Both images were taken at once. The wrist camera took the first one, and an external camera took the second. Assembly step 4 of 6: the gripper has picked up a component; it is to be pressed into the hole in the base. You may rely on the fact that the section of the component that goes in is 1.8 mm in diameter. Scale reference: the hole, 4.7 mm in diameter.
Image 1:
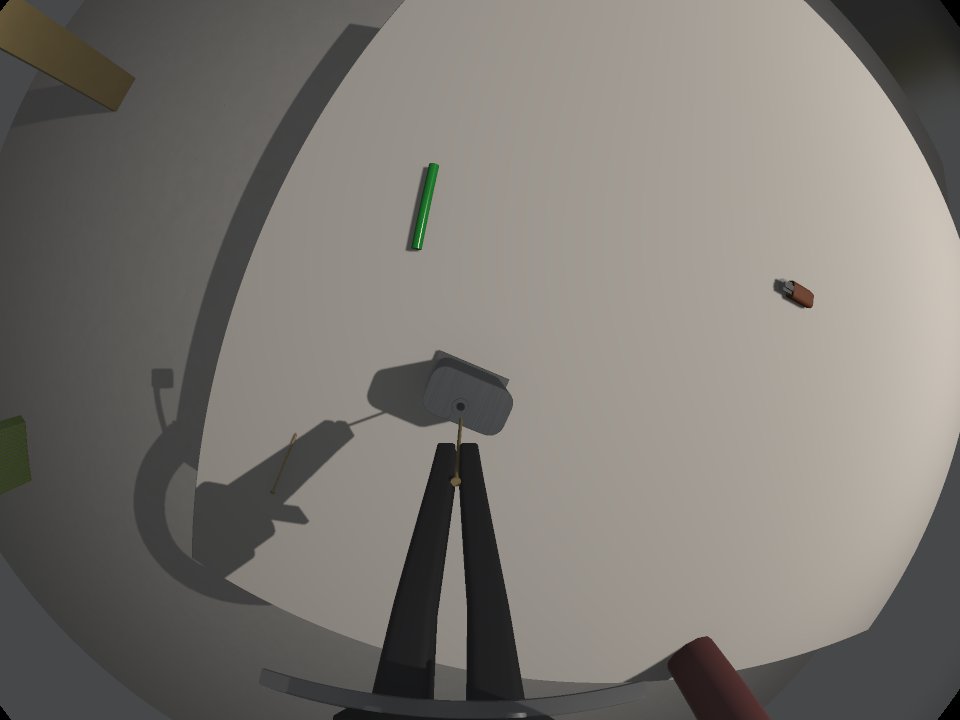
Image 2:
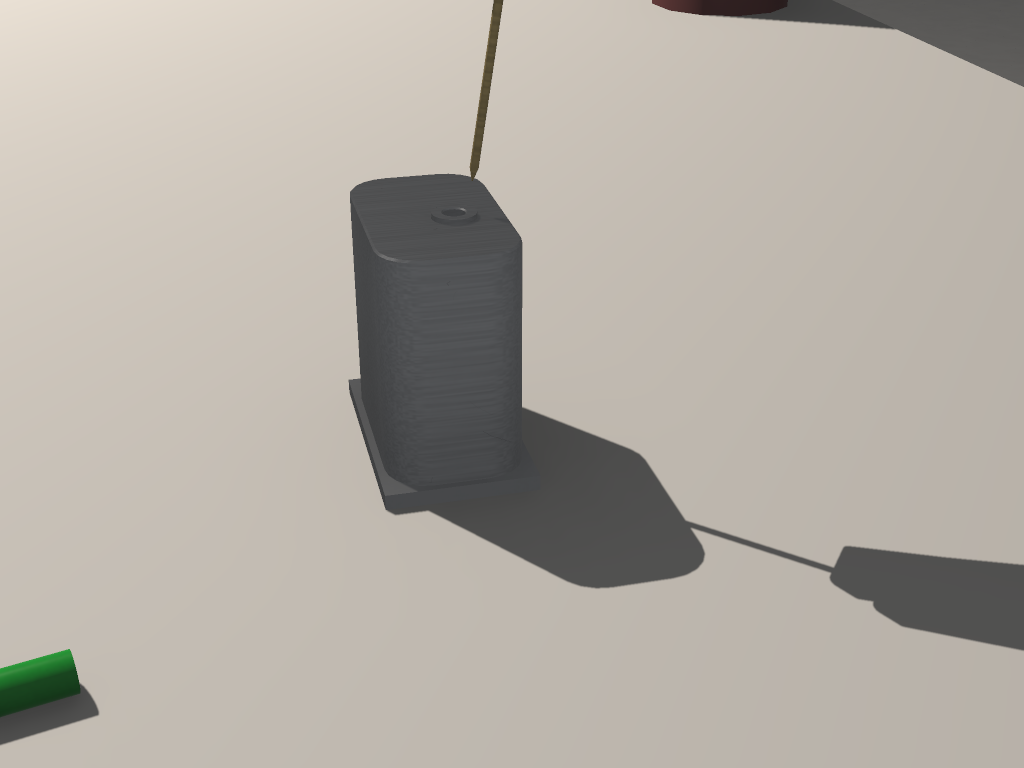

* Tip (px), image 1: (461, 417)
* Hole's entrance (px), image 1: (460, 406)
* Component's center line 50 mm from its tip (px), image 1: (457, 465)
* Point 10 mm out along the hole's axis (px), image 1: (460, 411)
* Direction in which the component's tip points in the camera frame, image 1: [0.00, -0.26, 0.97]
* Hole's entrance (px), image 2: (454, 211)
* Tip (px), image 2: (472, 180)
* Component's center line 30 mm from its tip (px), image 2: (494, 30)
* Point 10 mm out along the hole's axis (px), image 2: (453, 163)
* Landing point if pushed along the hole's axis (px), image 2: (472, 206)
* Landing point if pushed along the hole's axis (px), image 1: (460, 414)
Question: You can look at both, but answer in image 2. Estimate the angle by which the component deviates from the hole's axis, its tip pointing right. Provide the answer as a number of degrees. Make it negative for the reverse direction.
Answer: -9.0
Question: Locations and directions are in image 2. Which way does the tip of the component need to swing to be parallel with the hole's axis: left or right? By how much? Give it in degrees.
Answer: Right, 9.0°
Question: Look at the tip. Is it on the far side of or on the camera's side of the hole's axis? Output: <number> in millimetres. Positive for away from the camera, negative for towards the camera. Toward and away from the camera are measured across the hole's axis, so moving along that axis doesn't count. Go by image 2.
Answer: 3
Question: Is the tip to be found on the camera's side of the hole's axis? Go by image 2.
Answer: No
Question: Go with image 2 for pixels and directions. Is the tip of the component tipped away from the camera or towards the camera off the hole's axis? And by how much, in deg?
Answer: Towards, 2.8°
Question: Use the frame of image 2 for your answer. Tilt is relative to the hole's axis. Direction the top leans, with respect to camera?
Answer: Away from the camera.
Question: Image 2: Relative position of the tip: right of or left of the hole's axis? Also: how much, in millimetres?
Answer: Right, 4 mm
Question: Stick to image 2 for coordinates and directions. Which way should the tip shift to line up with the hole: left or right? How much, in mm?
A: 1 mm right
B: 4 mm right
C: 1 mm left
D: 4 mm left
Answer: D
